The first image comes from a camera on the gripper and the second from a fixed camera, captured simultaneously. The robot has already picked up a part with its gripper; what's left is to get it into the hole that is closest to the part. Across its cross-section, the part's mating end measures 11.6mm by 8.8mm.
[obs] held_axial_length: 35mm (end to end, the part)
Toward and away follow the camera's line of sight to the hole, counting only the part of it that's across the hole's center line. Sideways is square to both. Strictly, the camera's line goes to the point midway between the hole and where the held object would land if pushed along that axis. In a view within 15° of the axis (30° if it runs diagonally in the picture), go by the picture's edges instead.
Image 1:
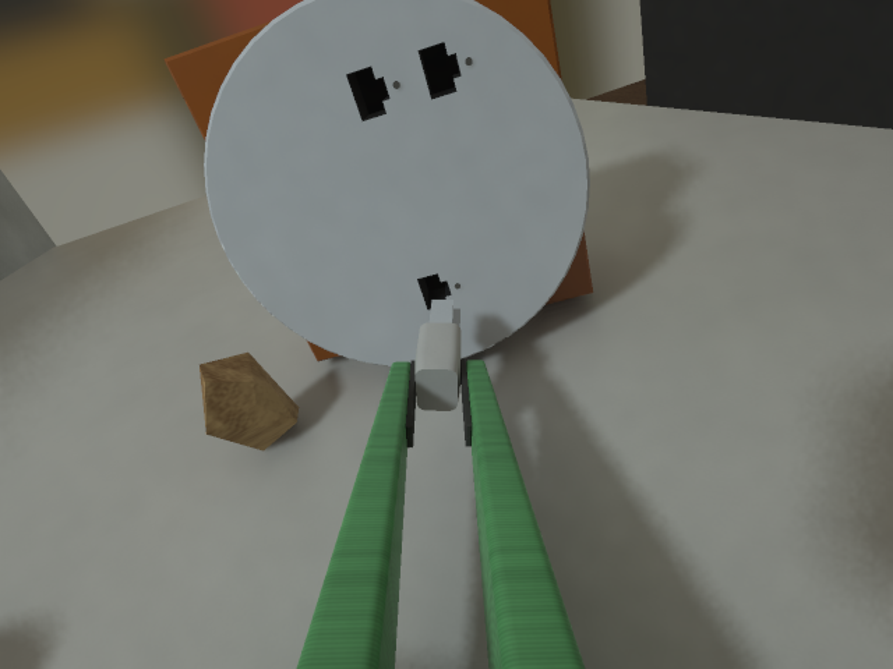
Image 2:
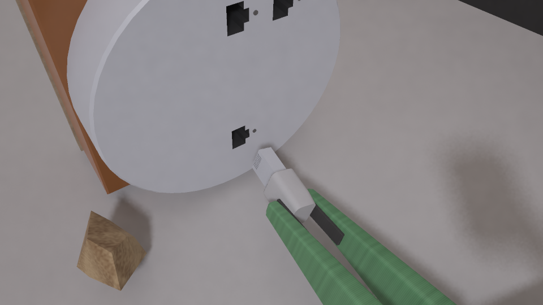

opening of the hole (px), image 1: (432, 292)
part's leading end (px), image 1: (442, 314)
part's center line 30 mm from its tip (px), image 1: (437, 378)
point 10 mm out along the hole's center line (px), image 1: (432, 306)
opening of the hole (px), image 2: (238, 137)
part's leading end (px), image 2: (260, 156)
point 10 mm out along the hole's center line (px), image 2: (250, 150)
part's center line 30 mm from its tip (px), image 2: (295, 206)
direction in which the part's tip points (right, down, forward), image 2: [-0.50, -0.71, 0.50]
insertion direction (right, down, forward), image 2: [-0.56, -0.63, 0.53]
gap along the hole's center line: 14.4 mm
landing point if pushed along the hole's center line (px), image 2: (244, 137)
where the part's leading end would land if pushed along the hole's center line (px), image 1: (442, 294)

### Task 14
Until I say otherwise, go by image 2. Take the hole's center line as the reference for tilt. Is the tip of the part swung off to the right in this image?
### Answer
Yes.

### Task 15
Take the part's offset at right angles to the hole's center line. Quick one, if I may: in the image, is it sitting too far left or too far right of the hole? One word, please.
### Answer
right

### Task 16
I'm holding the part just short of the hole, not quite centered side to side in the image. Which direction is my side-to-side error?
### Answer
Rightward.

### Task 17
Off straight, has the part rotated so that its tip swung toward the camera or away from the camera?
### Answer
Toward the camera

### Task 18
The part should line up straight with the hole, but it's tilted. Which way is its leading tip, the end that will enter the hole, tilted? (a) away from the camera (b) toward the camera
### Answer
b

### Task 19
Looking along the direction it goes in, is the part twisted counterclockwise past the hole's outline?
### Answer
No.

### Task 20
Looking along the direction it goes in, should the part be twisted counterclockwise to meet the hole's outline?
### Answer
Yes.

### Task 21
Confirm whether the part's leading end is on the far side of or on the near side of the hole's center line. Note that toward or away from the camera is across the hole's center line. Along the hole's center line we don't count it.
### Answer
far side

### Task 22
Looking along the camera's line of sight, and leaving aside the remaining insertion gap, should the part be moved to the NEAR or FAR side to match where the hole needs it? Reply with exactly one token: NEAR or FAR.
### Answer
NEAR
